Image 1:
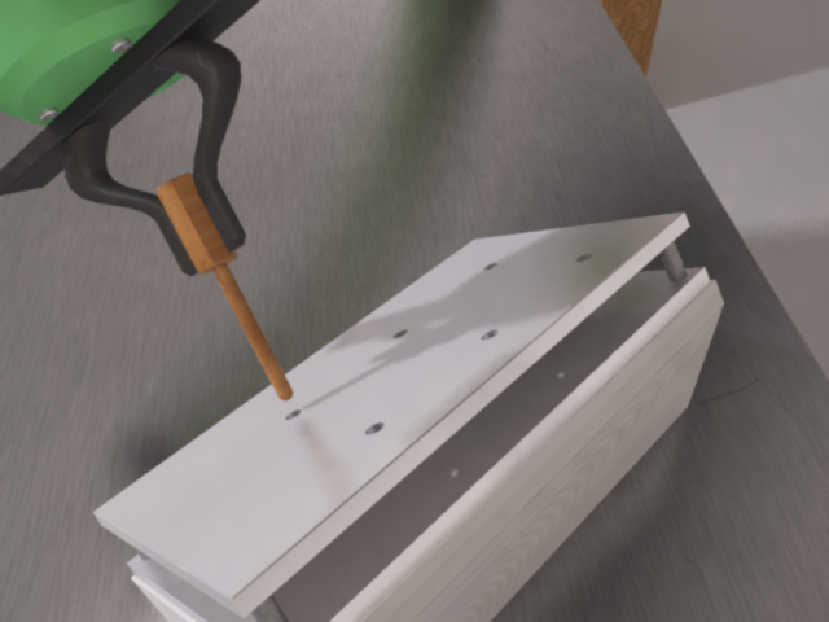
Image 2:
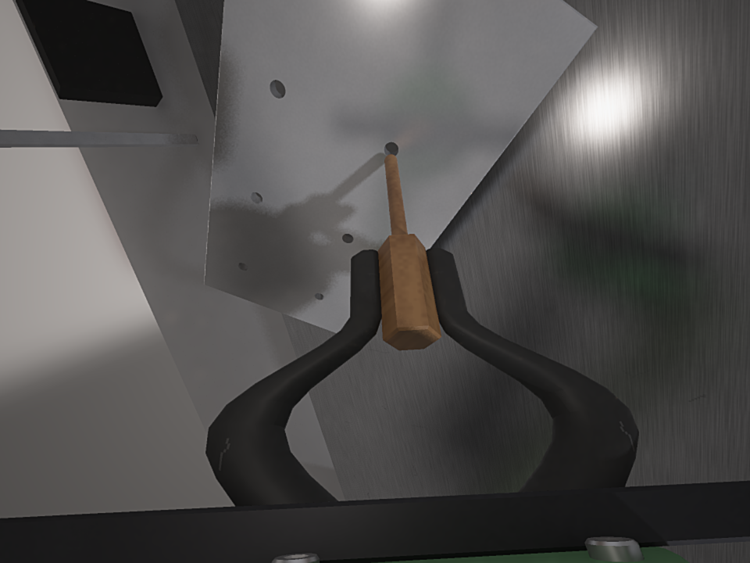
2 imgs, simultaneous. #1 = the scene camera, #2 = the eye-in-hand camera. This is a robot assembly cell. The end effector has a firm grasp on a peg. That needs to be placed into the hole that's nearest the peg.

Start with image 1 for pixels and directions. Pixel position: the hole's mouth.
(293, 414)

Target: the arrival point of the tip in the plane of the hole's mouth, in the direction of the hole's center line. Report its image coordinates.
(295, 412)

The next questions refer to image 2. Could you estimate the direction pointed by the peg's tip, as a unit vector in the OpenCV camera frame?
[-0.04, -0.81, 0.59]

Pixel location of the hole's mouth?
(391, 149)

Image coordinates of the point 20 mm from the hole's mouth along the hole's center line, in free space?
(386, 173)

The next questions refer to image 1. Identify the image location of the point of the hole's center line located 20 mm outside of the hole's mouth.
(258, 351)

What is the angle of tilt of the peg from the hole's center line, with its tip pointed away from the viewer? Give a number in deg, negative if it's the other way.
-14

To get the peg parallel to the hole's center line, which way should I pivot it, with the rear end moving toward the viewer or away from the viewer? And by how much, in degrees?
14 deg toward

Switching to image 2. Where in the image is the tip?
(390, 157)

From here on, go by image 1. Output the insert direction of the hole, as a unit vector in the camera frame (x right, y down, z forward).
[0.42, 0.86, 0.28]

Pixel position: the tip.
(288, 399)

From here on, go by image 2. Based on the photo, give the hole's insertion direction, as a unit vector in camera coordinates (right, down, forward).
[0.11, -0.67, 0.73]

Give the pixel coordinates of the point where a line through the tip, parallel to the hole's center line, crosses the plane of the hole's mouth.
(391, 153)

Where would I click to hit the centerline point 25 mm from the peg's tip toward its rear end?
(396, 207)

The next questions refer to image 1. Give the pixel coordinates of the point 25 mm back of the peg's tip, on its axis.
(245, 317)
